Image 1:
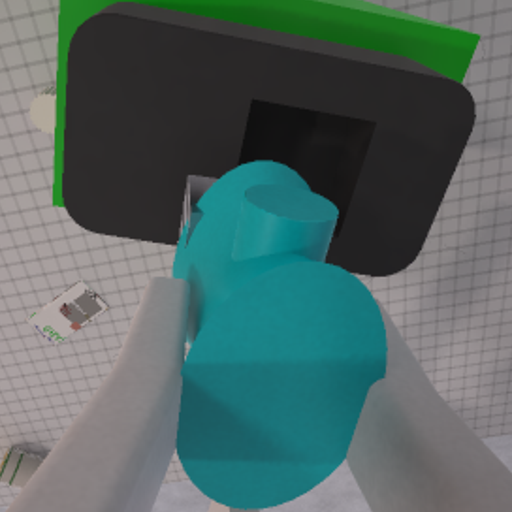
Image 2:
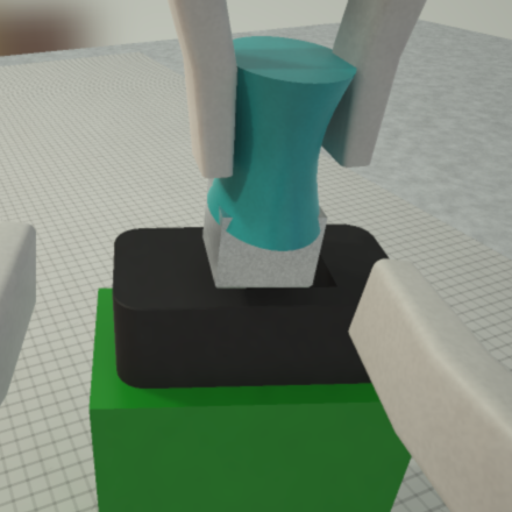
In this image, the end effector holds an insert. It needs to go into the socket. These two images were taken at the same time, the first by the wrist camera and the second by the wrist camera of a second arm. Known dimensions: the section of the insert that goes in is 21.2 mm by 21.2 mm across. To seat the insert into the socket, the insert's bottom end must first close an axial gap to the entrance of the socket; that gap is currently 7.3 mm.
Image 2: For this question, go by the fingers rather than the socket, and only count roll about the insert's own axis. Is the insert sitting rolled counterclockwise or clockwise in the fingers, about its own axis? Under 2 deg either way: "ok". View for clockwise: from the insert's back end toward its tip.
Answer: clockwise

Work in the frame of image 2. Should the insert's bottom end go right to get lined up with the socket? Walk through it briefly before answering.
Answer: Tip at [253, 262], socket at [280, 262]
Gap along the axis ≈ 7.3 mm
Pushed straight in, it lands at [250, 288]
Its miss has a component of 26.2 px left
Scale that way ≈ 4.12 px/mm
Offset = 26.2 / 4.12 = 6.4 mm
So: yes

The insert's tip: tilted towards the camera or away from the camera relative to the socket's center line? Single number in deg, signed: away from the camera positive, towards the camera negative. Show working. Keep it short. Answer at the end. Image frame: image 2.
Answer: If it were straight, the insert would be seen about 58° from end-on
It's seen about 59° from end-on
Its back end leans 59 - 58 = 1° away from the camera, so its tip points towards the camera
So: -1

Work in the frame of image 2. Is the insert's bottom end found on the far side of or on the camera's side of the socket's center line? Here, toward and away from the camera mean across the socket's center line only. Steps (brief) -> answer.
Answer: Image 2: tip at [253, 262], socket at [280, 262]
Image 1: tip at [237, 236], socket at [298, 173]
Let g be the gap along the axis, d the offset away from image 2's camera, and s the offset to the right in image 2
s ≈ -6.4 mm
In image 2 it looks -0.9 mm out along the axis: 0.85 g + 0.52 d + 0.01 s = -0.9
In image 1 it looks -14.5 mm across the axis (right is positive): 0.81 d + 0.59 s = -14.5
Solving: g = 7.1 mm, d = -13.2 mm
So: camera's side

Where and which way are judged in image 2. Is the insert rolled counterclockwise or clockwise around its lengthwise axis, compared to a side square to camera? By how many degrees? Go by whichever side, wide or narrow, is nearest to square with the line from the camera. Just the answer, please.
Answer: counterclockwise, 16 deg
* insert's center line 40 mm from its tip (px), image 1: [269, 373]
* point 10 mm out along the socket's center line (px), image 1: [306, 192]
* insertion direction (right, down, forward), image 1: [-0.01, -0.55, 0.83]
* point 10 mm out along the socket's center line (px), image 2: [285, 228]
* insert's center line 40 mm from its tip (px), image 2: [280, 88]
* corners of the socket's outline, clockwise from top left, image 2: [229, 241], [312, 239], [337, 286], [243, 289]
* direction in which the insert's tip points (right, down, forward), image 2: [-0.03, 0.83, 0.56]
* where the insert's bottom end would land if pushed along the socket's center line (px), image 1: [234, 220]

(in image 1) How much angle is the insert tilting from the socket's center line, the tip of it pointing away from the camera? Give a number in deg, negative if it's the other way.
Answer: -1

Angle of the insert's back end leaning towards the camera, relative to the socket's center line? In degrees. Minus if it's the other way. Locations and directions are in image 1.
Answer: -1
